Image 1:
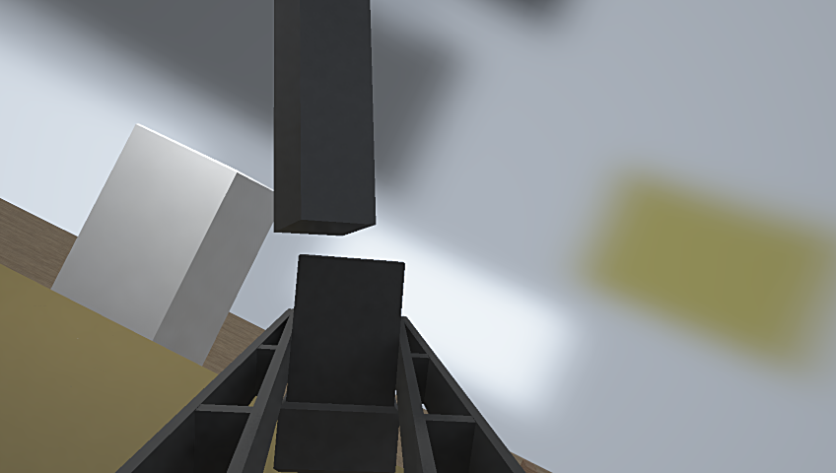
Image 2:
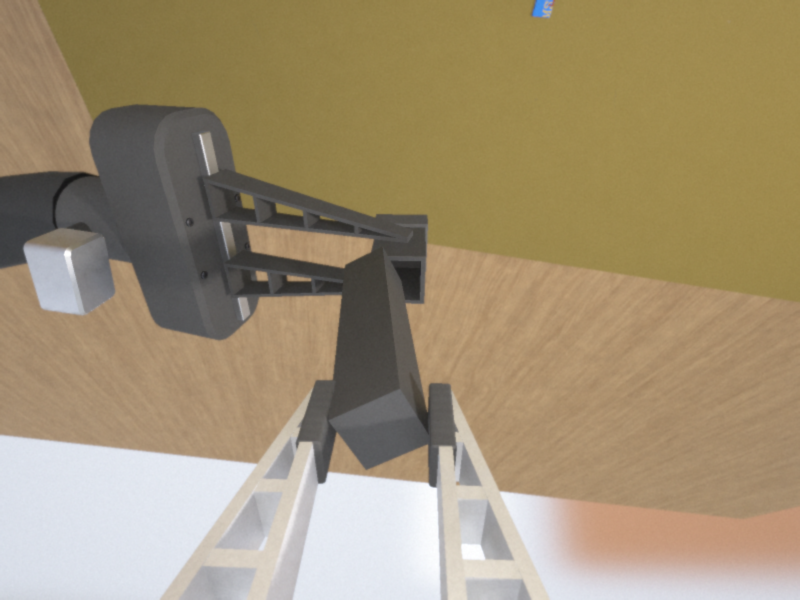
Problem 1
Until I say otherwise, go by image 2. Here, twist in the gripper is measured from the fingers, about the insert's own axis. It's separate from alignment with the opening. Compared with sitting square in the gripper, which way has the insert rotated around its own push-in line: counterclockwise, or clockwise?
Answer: It has rotated counterclockwise, by 26.3 degrees.
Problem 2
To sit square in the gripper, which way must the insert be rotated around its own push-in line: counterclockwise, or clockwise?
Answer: It must be rotated clockwise, by 26.3 degrees.
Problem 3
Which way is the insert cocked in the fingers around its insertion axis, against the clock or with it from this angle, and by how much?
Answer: Against the clock, 26.3°
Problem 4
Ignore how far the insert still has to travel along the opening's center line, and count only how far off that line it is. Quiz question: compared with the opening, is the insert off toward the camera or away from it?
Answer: Toward it
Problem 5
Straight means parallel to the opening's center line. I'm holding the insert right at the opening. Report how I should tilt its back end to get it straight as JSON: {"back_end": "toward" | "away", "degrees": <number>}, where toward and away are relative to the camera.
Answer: {"back_end": "away", "degrees": 6.6}
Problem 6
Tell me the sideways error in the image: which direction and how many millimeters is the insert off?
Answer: Left, 13 mm
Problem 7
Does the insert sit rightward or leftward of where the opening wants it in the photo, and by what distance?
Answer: Leftward, 13 mm
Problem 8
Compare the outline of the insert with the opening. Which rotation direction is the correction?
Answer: Clockwise
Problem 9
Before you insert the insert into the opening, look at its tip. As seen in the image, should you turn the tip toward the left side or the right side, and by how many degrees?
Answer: The right side, 5.7 degrees
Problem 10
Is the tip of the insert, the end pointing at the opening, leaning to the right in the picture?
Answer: No
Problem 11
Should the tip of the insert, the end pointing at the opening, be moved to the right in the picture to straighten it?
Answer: Yes
